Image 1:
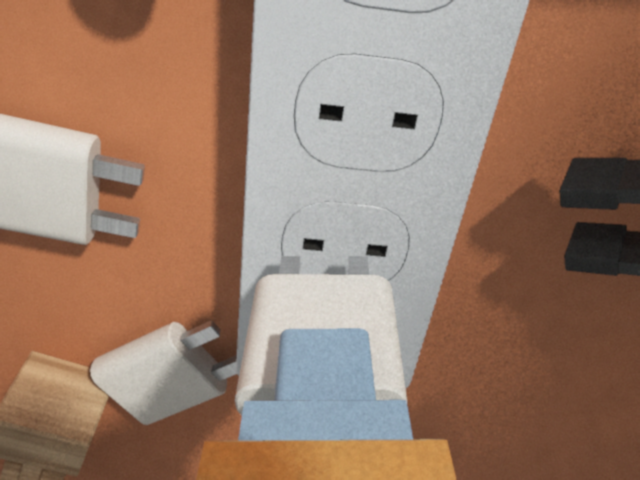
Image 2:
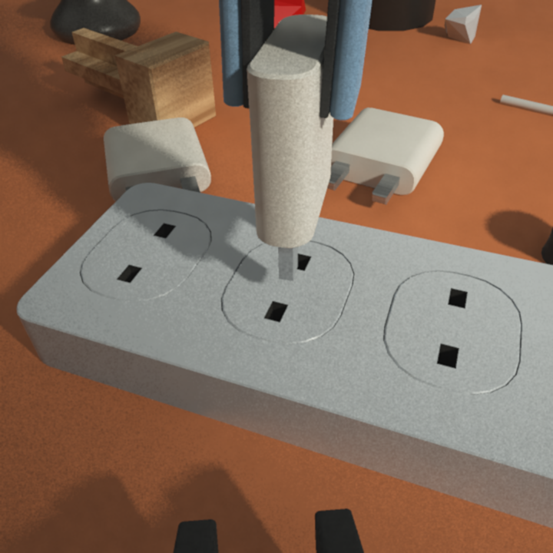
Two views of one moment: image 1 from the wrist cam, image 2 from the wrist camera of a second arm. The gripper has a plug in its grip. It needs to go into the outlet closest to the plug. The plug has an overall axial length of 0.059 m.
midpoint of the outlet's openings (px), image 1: (345, 247)
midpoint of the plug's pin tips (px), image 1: (324, 260)
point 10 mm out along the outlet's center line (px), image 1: (346, 265)
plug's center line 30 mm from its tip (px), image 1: (322, 323)
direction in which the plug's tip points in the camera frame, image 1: [0.02, -0.57, 0.82]
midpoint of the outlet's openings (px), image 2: (289, 285)
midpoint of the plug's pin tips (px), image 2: (296, 249)
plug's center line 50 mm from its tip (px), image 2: (296, 81)
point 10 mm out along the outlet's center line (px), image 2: (289, 260)
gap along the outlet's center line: 7.8 mm
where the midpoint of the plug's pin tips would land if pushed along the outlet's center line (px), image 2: (295, 269)
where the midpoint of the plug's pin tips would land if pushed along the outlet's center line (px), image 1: (324, 246)
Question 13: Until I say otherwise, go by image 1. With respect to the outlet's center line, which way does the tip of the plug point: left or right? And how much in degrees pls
right, 2.1°
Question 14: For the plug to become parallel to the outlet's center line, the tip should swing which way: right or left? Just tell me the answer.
left
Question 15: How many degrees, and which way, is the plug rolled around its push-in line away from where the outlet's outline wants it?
7.5° counterclockwise.
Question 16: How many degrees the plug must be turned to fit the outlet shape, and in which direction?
7.5° clockwise
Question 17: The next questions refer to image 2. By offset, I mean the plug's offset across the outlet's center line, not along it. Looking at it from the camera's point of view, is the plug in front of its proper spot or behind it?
behind
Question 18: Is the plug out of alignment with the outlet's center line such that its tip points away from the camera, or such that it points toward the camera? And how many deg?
toward, 2.1°
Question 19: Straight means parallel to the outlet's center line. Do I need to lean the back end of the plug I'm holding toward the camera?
Yes.
